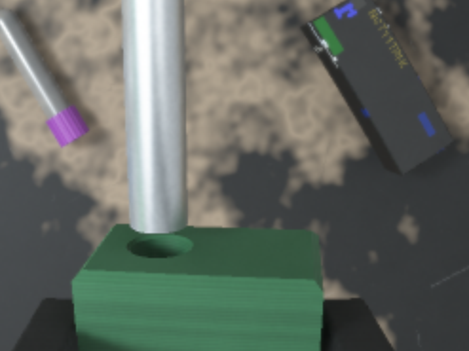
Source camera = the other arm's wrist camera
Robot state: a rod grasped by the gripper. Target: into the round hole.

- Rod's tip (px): (158, 223)
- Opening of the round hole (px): (159, 245)
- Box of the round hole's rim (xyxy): [130, 235, 189, 256]
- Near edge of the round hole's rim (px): (160, 256)
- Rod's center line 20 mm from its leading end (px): (155, 88)
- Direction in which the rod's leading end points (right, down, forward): [0.01, 0.94, 0.34]
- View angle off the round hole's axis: 69°
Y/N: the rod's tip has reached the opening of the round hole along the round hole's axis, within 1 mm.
No
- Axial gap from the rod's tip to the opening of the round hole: 3 mm
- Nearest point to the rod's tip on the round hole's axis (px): (159, 223)
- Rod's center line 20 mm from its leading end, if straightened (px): (155, 88)
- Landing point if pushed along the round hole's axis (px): (159, 245)
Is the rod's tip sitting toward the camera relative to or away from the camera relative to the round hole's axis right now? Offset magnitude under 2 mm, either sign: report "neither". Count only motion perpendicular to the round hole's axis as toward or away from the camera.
neither
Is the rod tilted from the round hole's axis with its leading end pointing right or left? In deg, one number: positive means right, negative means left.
0
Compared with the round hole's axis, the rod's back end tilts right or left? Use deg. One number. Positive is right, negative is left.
0
